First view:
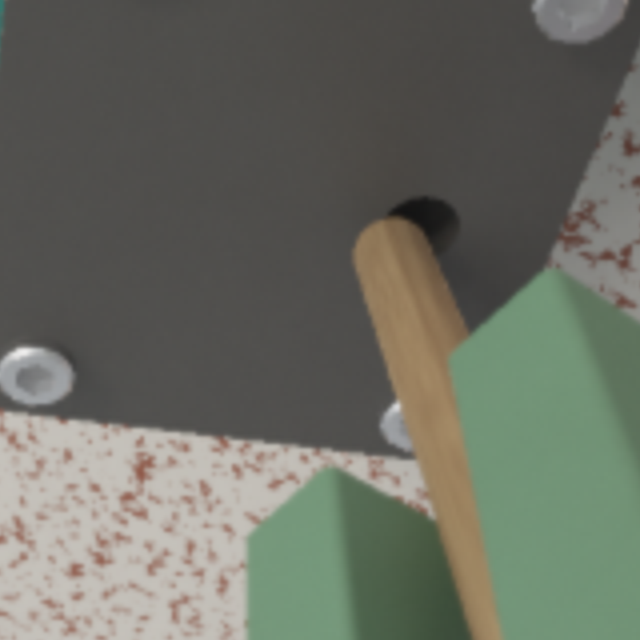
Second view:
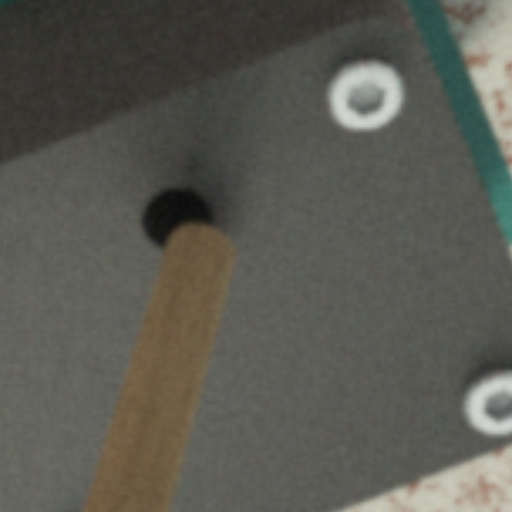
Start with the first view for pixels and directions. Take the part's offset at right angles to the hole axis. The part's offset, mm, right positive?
-2.4 mm
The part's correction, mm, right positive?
2.4 mm
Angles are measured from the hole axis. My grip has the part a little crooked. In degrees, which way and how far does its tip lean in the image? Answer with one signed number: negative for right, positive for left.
4°
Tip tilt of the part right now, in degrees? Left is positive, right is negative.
+4°
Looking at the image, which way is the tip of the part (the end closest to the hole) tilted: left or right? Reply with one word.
left
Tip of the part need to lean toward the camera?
Yes
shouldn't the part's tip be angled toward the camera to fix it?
yes
